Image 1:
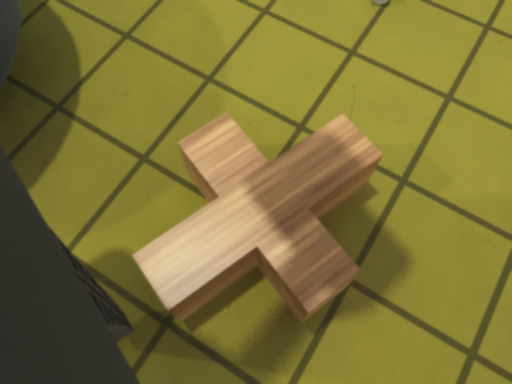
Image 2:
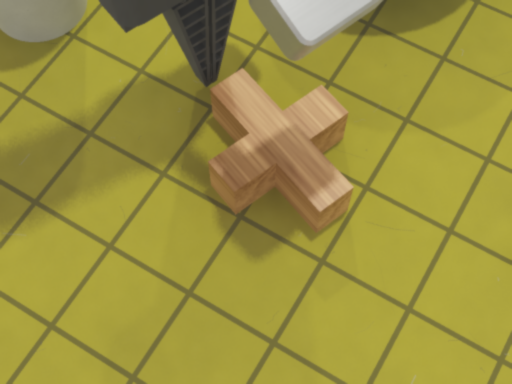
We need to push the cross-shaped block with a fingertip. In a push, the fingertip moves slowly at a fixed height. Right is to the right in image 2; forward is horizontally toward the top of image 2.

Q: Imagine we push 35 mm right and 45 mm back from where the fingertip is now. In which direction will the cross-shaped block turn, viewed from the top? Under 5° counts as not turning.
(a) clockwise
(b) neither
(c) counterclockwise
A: b
